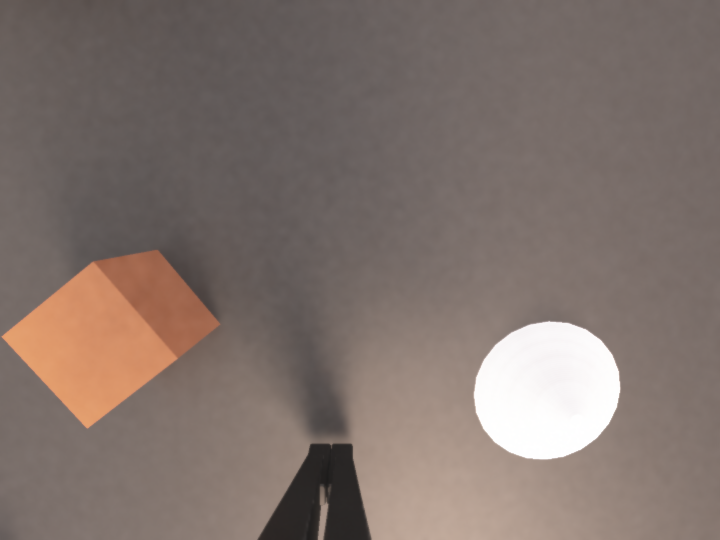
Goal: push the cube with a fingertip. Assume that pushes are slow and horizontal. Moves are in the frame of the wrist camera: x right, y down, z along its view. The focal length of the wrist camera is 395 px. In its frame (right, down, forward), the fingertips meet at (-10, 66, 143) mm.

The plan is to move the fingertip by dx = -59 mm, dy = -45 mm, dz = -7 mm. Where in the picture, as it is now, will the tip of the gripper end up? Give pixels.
(159, 330)

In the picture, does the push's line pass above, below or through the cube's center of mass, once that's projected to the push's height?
Through it

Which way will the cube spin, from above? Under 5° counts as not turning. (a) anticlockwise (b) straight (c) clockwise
b

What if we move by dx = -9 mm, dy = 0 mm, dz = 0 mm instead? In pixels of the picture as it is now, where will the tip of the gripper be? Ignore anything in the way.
(306, 451)
